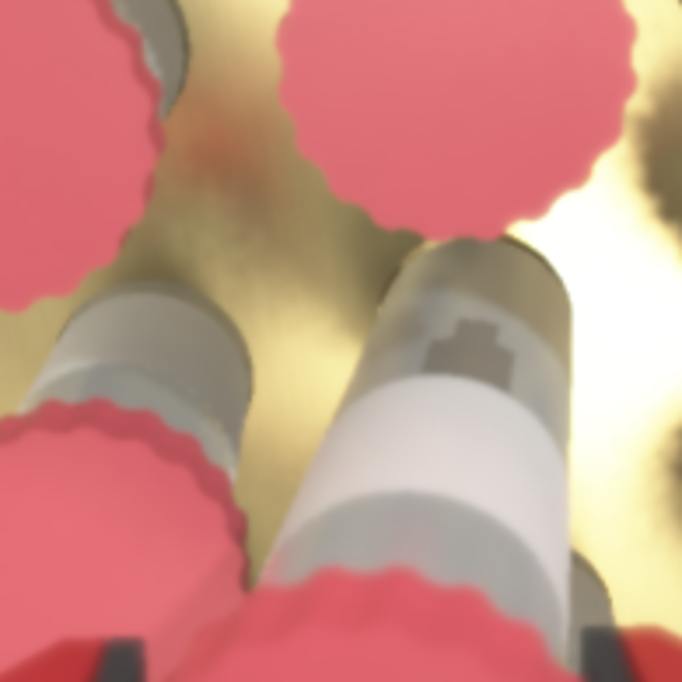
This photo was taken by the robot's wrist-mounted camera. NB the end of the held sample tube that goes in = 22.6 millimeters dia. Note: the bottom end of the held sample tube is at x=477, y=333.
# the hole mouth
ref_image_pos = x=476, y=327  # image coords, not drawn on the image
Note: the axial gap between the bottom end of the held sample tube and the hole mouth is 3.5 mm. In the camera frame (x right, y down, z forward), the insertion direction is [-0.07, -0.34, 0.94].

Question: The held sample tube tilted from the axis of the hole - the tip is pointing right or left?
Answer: Right

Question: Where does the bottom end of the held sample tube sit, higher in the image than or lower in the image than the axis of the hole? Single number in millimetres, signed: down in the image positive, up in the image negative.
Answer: 0
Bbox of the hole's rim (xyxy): [376, 228, 575, 422]
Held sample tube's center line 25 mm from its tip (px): x=463, y=395
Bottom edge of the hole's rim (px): x=476, y=422
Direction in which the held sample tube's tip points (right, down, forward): [0.05, -0.34, 0.94]
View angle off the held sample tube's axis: 15.0°
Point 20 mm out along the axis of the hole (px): x=487, y=373
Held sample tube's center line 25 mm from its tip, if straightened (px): x=493, y=395
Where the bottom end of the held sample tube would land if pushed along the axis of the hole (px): x=475, y=325
